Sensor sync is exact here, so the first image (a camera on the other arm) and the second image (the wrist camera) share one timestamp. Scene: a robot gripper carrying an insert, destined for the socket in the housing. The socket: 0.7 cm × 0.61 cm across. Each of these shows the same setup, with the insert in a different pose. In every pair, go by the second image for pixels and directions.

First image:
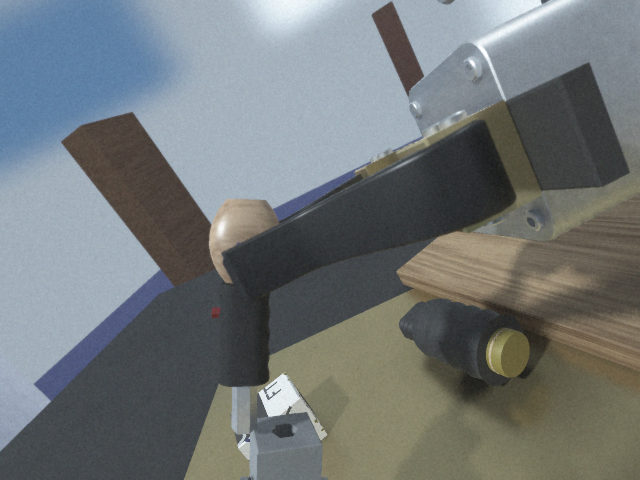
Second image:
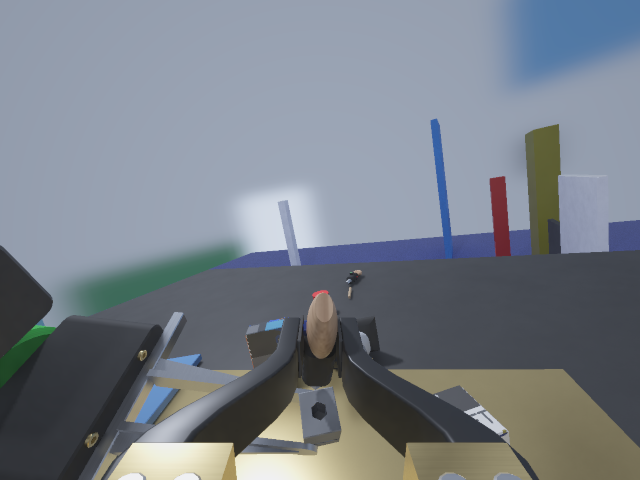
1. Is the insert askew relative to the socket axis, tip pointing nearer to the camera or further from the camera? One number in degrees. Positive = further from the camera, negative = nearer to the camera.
0
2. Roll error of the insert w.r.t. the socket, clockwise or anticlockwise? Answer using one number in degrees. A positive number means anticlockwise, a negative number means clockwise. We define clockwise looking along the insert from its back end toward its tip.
-10
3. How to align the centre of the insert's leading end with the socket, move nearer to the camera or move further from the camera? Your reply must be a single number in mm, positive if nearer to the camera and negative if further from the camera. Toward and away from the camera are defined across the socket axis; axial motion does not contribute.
10.7
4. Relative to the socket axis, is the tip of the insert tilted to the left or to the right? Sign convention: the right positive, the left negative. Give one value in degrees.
-3

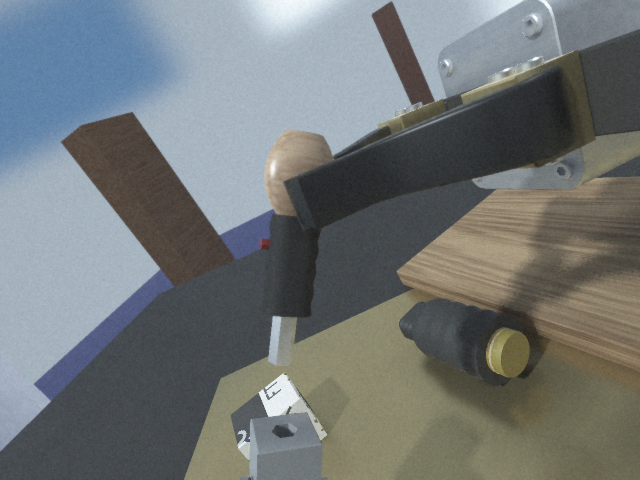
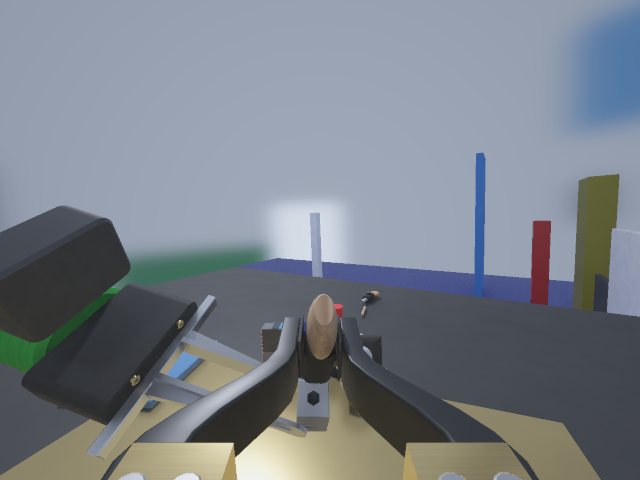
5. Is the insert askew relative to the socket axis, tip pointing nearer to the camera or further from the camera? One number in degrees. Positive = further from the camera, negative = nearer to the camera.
5
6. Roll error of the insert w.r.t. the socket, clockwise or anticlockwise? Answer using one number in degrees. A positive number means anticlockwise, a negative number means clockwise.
0
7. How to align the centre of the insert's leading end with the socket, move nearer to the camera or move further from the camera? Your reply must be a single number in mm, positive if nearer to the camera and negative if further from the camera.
1.7
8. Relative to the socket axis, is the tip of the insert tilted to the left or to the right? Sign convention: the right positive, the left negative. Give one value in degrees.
-1

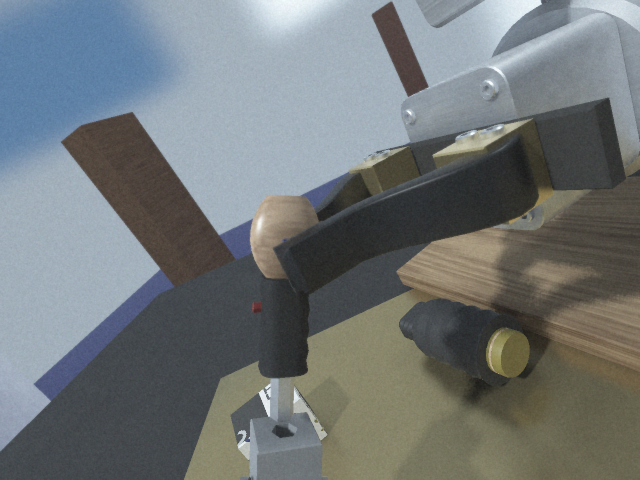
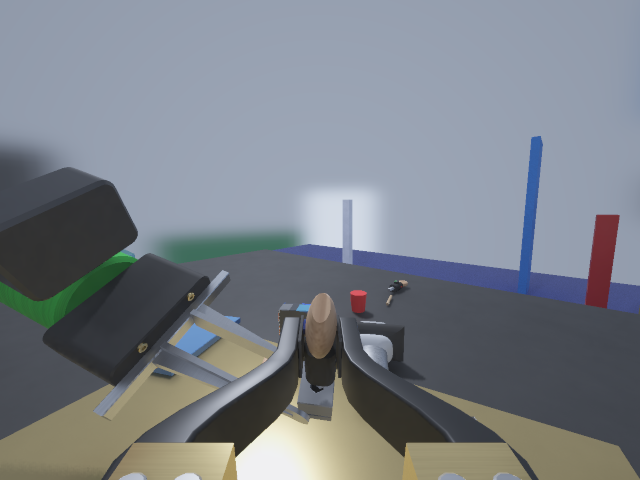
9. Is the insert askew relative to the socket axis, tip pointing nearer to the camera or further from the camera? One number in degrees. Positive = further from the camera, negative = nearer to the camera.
0
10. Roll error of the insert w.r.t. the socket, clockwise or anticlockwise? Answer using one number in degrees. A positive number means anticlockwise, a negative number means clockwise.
0
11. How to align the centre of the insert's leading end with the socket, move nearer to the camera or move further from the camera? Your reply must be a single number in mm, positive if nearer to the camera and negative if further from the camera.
0.3
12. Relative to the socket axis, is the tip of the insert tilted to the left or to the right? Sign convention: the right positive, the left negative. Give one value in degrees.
0
